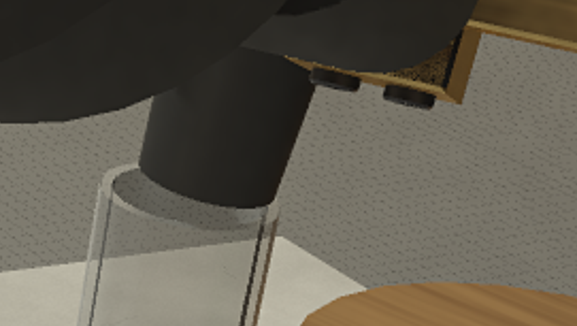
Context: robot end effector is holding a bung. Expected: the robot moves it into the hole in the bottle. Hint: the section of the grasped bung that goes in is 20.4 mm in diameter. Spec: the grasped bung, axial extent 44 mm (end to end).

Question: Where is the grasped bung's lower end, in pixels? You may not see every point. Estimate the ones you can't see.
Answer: [206, 179]
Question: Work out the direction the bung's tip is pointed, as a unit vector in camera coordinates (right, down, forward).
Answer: [-0.20, 0.87, 0.45]
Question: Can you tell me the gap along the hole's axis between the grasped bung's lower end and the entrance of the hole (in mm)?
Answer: 3.6 mm
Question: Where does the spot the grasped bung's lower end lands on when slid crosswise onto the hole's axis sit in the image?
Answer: [194, 169]
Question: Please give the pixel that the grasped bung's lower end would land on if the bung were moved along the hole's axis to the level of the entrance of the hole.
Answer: [201, 204]
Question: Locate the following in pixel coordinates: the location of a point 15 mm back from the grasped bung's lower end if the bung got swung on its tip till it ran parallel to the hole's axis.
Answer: [227, 68]
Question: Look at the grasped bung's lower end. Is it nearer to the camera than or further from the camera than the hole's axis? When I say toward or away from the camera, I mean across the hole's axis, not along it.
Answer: Nearer
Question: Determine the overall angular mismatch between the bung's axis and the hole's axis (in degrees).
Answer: 6°
